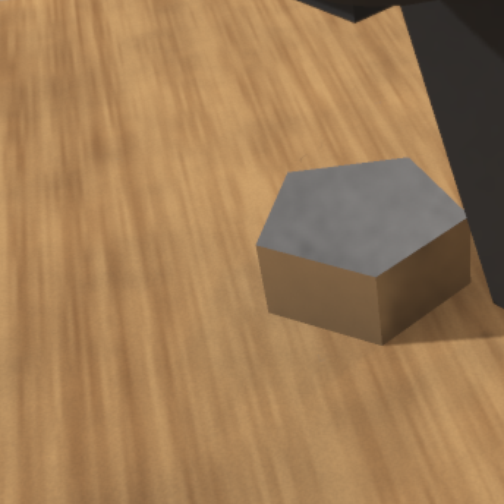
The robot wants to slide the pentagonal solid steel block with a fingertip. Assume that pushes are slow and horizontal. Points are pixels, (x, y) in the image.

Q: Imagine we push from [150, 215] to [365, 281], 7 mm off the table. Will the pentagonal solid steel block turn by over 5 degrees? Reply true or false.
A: true
